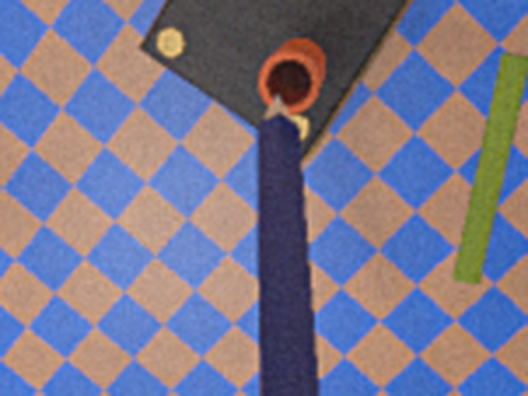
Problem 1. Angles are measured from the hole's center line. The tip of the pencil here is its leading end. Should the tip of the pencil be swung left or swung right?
It should be swung right.
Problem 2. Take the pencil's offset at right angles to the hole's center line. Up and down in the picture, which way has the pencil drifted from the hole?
Down
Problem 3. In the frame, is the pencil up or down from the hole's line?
It's down from the line in the frame.
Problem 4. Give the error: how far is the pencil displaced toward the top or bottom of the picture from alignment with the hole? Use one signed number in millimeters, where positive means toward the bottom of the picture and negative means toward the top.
+2.3 mm
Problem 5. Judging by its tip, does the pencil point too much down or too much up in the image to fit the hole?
up
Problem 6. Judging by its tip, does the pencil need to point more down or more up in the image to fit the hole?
down
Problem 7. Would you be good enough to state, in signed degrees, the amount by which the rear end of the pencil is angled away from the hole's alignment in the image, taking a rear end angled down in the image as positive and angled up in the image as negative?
+15°
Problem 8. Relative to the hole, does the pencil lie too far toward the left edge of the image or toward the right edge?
It lies too far toward the left edge.
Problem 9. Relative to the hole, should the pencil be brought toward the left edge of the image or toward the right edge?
It should be brought toward the right edge.
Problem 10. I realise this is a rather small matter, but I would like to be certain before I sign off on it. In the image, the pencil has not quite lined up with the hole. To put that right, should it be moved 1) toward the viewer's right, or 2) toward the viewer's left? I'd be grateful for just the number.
1
